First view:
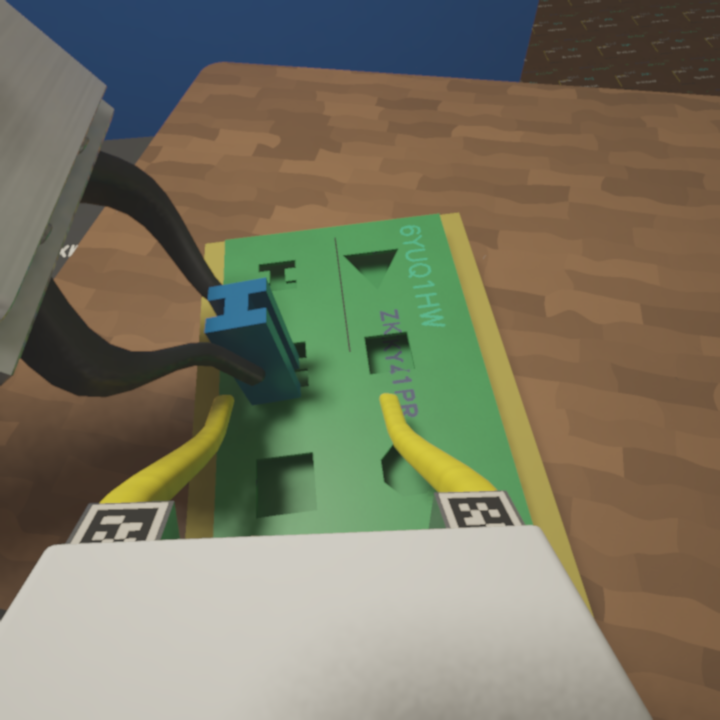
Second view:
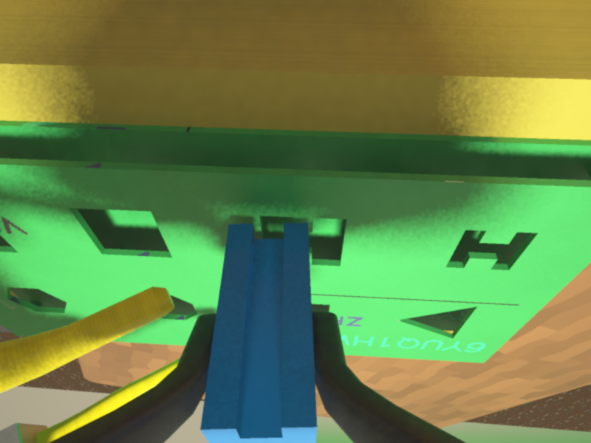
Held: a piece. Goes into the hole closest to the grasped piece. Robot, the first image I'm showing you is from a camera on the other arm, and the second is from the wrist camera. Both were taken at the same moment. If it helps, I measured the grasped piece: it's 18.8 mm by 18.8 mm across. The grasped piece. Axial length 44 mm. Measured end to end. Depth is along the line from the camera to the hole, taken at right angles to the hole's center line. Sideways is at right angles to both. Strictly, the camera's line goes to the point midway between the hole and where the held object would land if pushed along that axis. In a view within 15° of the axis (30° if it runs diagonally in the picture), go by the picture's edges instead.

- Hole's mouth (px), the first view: [280, 366]
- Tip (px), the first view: [276, 380]
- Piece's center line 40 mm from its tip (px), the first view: [241, 313]
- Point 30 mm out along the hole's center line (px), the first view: [264, 322]
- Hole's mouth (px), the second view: [302, 242]
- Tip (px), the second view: [270, 248]
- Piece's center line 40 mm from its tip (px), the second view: [264, 417]
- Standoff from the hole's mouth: 3 mm
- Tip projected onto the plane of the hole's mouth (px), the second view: [271, 238]
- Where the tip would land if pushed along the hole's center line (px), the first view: [277, 384]
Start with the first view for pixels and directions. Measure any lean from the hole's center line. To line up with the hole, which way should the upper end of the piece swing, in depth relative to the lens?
Toward the lens
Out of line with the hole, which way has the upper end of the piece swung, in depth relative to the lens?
Away from the lens
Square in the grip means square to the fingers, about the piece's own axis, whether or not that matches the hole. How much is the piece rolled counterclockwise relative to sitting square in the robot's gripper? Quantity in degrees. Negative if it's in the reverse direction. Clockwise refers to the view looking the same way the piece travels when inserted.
0
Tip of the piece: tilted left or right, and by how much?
Right by 3°
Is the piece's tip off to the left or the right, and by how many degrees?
The right, 3°
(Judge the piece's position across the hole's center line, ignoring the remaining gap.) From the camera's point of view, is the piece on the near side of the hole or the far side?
The near side.
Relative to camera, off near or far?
Near
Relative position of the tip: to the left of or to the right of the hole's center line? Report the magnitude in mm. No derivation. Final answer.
Left, 4 mm
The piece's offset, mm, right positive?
-4 mm
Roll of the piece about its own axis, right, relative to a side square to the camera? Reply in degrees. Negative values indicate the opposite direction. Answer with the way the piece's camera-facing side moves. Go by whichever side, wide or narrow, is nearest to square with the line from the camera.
-22
